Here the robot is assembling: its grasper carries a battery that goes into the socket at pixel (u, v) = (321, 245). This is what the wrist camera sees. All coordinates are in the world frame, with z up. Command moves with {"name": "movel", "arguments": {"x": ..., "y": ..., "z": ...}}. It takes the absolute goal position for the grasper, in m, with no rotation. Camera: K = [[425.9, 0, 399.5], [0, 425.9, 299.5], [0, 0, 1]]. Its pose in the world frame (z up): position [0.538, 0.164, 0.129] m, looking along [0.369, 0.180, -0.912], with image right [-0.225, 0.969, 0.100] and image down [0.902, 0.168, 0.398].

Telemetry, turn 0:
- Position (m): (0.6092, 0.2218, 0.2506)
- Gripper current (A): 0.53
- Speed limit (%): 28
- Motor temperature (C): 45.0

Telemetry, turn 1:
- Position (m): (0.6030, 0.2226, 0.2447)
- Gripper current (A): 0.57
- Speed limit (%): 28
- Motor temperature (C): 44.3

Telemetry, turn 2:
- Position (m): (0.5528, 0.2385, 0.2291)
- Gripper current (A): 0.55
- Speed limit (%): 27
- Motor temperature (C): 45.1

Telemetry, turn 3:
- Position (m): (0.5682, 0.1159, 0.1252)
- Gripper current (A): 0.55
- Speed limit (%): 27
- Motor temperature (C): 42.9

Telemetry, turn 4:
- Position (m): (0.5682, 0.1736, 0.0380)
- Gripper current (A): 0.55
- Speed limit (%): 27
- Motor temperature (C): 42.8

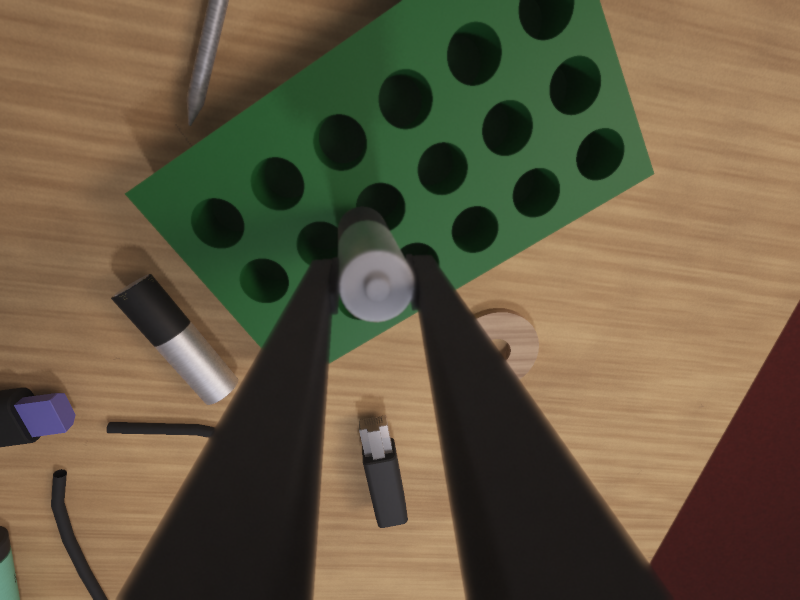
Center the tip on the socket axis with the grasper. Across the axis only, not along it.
{"name": "movel", "arguments": {"x": 0.5756, "y": 0.1626, "z": 0.0380}}

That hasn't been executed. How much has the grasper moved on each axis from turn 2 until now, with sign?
(0.0154, -0.0649, -0.1911)

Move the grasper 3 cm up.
{"name": "movel", "arguments": {"x": 0.5682, "y": 0.1736, "z": 0.0680}}
